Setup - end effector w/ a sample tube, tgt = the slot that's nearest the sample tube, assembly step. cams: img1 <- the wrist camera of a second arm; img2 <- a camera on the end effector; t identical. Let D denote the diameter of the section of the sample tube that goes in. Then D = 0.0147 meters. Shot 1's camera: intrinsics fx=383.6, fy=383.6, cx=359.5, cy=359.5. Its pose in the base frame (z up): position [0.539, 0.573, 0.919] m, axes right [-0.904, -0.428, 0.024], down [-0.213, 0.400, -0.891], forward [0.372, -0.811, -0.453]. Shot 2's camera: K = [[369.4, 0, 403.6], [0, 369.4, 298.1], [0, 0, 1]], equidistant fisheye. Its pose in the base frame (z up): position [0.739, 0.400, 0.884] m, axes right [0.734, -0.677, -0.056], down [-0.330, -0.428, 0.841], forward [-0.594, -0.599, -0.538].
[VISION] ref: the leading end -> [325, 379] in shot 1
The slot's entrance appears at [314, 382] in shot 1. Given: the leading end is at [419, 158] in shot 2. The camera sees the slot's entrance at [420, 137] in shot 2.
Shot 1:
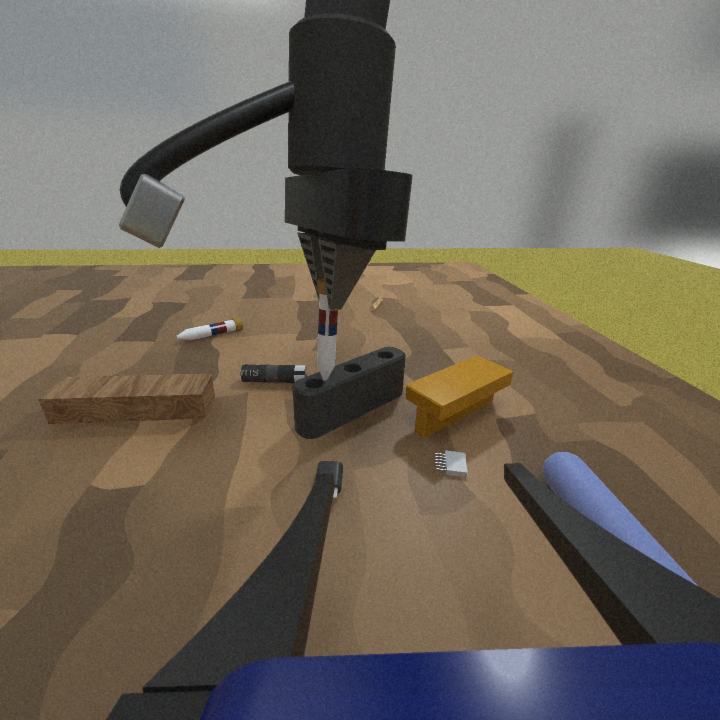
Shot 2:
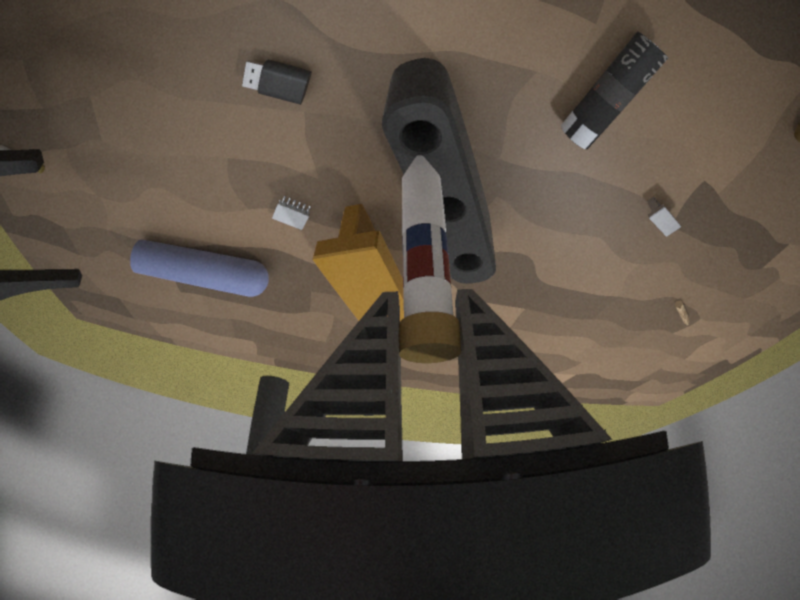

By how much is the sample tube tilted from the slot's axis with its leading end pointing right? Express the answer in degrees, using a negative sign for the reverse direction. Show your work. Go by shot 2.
Leading end at [419, 158]
50 mm back along its center line: [425, 261]
If it were straight, that would be at [415, 253]
The difference has a component of 11.1 px right
At about 3.16 px/mm, that's 11.1 / 3.16 = 3.5 mm
Its tail end leans asin(3.5 / 50) = 4° that way, so its leading end points left
Answer: -4
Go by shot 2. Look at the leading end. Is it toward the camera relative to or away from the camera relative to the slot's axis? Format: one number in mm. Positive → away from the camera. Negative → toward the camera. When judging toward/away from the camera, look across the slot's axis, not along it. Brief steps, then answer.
Shot 2: leading end at [419, 158], slot at [420, 137]
Shot 1: leading end at [325, 379], slot at [314, 382]
Let g be the gap along the axis, d the offset away from shot 2's camera, and s the offset to the right in shot 2
s ≈ 0.1 mm
In shot 2 it looks 8.7 mm out along the axis: 0.54 g + 0.84 d = 8.7
In shot 1 it looks 2.4 mm out along the axis: 0.86 g + 0.13 d + 0.49 s = 2.4
Solving: g = 1.3 mm, d = 9.5 mm
Answer: 9.5
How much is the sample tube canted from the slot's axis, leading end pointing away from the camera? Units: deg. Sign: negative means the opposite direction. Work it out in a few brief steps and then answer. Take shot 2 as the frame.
If it were straight, the sample tube would be seen about 36° from end-on
It's seen about 41° from end-on
Its tail end leans 41 - 36 = 5° away from the camera, so its leading end points toward the camera
Answer: -5
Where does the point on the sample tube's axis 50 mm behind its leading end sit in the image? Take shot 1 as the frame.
[327, 320]
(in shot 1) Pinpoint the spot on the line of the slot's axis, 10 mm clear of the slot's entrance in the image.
[313, 372]
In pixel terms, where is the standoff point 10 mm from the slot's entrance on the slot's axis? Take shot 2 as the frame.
[419, 151]
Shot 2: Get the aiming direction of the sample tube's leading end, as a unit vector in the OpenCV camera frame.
[-0.01, -0.89, 0.46]
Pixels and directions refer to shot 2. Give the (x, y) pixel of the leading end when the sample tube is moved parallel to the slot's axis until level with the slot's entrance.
[419, 156]
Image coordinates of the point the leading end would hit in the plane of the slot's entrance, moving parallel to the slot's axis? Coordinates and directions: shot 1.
[325, 381]
